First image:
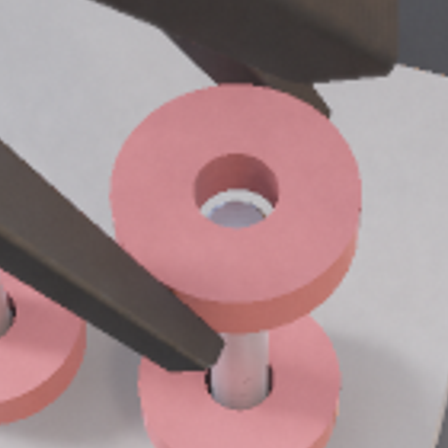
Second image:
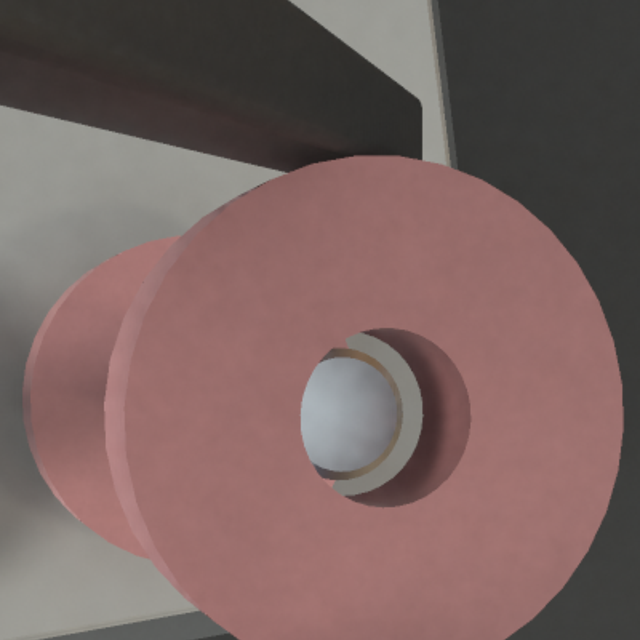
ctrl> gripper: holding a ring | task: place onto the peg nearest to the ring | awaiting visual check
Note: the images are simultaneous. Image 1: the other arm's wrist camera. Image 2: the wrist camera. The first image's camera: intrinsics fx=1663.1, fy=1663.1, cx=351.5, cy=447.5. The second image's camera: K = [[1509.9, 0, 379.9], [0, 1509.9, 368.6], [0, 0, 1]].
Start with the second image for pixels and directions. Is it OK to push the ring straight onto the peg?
Yes. It's lined up and straight, so push it straight on.
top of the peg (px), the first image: x=236, y=227
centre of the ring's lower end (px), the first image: x=237, y=225
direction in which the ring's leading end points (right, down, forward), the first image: [-0.05, 0.38, 0.92]
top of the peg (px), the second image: x=343, y=414
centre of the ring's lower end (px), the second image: x=345, y=413
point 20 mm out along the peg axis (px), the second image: x=444, y=424
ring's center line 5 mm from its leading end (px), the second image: x=366, y=415
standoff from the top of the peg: 0.3 mm
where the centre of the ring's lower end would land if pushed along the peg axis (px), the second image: x=344, y=413
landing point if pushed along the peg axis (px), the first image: x=237, y=226
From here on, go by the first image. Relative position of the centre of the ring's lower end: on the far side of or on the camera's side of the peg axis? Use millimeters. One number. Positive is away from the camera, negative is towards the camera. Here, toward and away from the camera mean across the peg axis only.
0.0
